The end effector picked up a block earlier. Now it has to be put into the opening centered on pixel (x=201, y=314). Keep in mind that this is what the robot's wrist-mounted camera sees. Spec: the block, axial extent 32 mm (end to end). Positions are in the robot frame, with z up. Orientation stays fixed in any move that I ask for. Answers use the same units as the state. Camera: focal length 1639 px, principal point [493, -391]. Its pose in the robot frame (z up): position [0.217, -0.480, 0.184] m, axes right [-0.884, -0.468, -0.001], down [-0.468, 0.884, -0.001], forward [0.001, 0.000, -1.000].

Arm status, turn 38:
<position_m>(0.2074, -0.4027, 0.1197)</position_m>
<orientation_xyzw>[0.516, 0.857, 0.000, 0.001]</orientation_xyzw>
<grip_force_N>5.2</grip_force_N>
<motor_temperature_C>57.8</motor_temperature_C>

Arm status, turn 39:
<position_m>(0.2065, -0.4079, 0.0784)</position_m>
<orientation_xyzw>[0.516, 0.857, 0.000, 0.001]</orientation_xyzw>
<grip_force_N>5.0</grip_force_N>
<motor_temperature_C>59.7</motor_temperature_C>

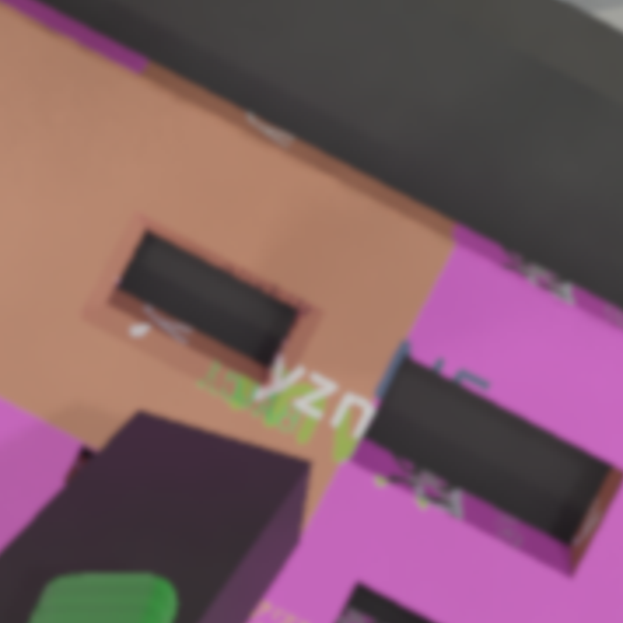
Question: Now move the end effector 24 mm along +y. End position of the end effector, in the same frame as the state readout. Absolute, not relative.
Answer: (0.2065, -0.3839, 0.0784)
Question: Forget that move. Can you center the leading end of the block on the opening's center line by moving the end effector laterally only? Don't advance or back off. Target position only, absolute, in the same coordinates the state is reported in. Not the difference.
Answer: (0.2129, -0.4109, 0.0784)
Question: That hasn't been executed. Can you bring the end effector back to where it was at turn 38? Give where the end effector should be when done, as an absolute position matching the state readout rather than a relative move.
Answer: (0.2074, -0.4027, 0.1197)
